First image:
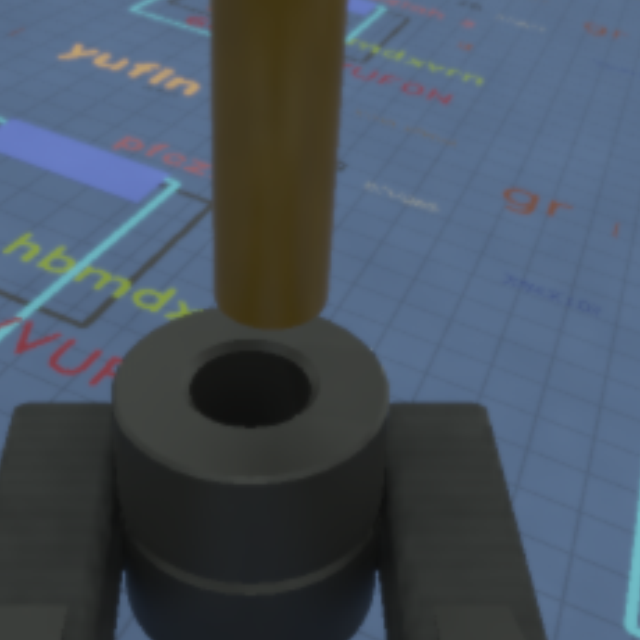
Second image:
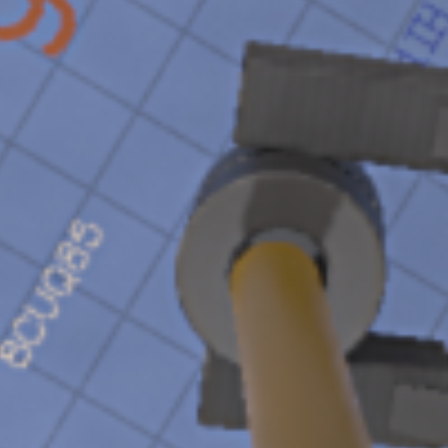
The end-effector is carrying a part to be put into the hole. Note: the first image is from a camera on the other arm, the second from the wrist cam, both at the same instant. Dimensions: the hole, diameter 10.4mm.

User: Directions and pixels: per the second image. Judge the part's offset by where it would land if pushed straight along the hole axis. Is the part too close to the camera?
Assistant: Yes.

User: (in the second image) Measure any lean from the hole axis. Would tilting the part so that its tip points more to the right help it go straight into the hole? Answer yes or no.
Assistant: yes

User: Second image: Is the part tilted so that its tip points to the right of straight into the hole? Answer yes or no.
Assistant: no

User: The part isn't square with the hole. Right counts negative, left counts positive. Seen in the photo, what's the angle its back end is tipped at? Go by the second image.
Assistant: -6.1°
